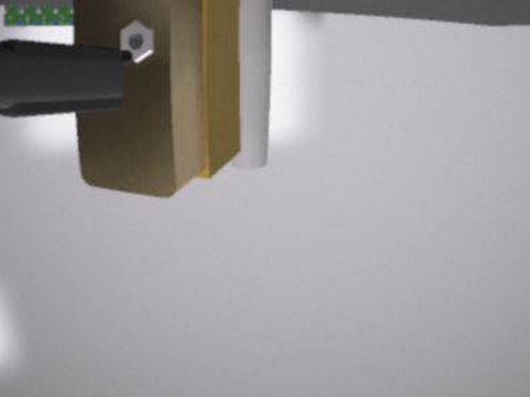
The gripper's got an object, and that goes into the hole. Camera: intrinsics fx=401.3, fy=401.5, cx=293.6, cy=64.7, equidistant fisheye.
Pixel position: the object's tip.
[126, 57]
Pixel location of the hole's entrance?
[135, 40]
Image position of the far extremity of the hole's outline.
[128, 41]
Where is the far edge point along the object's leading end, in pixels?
[120, 57]
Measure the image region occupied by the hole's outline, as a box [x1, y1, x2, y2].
[128, 31, 143, 49]
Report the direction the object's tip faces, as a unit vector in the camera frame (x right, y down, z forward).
[0.10, -0.15, 0.98]
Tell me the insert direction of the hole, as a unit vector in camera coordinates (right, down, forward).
[0.15, -0.05, 0.99]
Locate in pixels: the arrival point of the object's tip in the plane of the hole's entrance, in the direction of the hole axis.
[140, 56]
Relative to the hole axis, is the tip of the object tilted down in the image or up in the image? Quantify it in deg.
Hard to tell from this view: somewhere between 22° up and 12° down. A closer look or another angle would help.
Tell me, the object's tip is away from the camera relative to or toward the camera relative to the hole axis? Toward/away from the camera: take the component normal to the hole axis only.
Toward
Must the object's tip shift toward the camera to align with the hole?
No
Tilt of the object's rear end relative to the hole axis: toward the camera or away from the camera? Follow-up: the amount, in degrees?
Unclear from this view: probably between 17° toward and 23° away. I'd look again from closer, or from another side.
